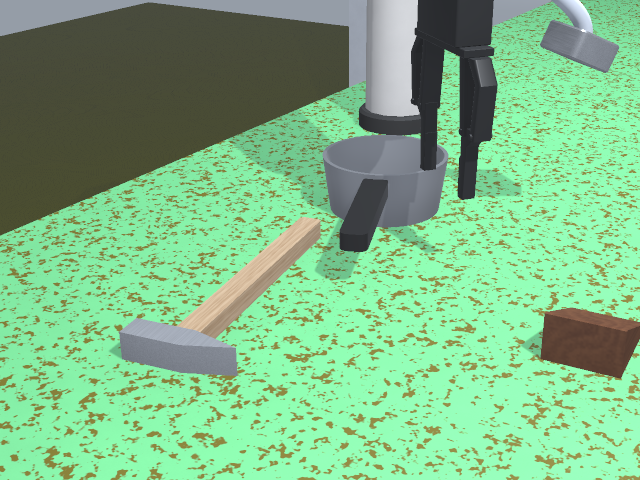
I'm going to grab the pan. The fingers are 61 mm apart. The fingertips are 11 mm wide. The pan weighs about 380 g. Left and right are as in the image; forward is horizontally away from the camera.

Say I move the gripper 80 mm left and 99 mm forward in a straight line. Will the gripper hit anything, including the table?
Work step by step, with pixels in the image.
Path of the gripper's tip: (446, 182) to (342, 144)
Height above the table: 64 mm to 64 mm
Nothing is in the way.
Answer: No
